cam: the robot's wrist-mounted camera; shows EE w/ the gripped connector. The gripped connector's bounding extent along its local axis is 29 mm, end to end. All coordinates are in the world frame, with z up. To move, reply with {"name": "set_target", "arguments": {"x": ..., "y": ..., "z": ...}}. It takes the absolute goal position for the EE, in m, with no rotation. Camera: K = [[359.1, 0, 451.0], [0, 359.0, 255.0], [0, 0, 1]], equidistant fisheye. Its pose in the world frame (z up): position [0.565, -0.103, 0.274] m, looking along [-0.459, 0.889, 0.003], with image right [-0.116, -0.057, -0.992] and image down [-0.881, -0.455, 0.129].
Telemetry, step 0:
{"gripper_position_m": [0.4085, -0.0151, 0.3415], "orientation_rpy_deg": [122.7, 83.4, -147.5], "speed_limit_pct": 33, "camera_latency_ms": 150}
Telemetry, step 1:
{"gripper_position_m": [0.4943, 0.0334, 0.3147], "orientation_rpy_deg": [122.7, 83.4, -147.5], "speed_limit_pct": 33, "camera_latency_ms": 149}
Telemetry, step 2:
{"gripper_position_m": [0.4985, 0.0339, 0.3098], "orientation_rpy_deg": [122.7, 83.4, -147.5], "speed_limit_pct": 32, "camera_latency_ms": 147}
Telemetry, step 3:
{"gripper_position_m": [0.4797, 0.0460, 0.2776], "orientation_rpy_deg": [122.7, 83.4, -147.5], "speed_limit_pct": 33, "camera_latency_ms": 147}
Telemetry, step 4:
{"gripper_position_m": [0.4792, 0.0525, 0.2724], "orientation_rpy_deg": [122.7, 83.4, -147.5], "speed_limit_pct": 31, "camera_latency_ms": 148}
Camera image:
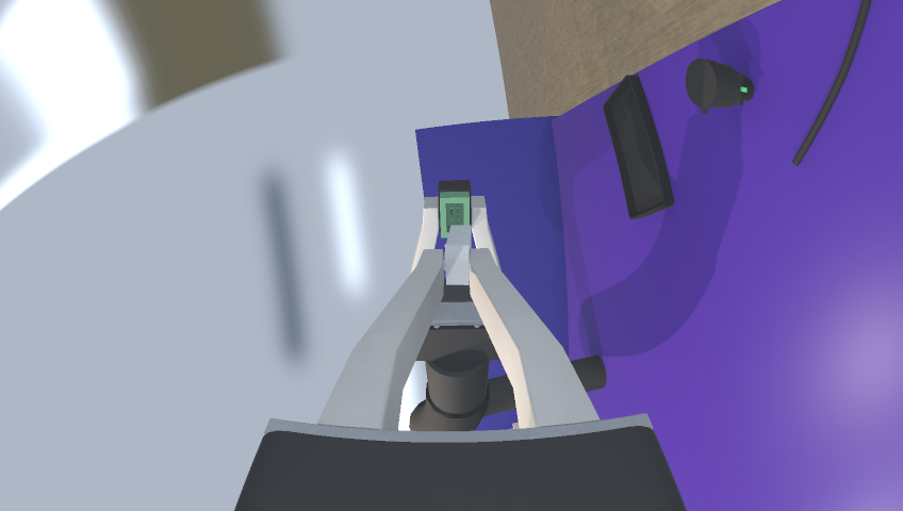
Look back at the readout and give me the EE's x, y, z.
[0.4792, 0.0525, 0.2724]

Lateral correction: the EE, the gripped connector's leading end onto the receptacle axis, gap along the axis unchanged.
{"name": "set_target", "arguments": {"x": 0.4791, "y": 0.0527, "z": 0.2757}}

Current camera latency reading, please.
148 ms

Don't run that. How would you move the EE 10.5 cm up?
{"name": "set_target", "arguments": {"x": 0.4792, "y": 0.0525, "z": 0.3774}}
